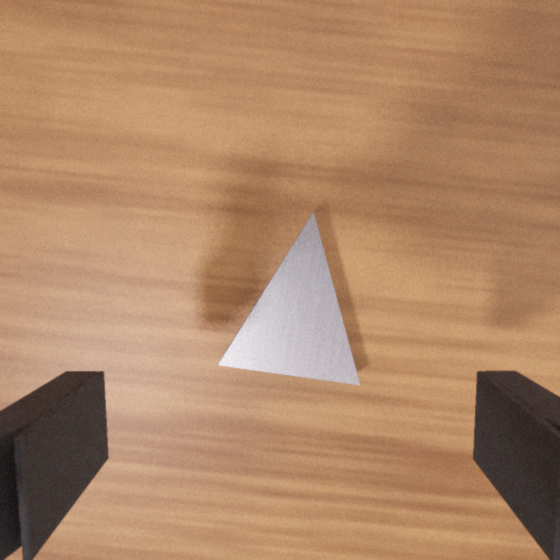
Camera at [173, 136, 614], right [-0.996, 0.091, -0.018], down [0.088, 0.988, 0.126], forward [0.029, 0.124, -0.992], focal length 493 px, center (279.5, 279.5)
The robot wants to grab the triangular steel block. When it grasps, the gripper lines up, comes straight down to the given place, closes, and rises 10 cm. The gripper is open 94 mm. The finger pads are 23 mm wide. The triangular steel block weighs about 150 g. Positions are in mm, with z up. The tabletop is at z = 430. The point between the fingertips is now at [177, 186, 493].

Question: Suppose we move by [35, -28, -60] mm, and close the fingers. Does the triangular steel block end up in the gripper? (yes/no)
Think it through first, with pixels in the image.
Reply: Open fingertips: [63, 286] and [315, 285]
Their height above the table: 3 mm
Way in: a finger hits the triangular steel block at [321, 321].
Answer: no

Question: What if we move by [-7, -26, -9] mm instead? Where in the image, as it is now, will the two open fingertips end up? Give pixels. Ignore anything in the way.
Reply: [131, 308] and [482, 307]
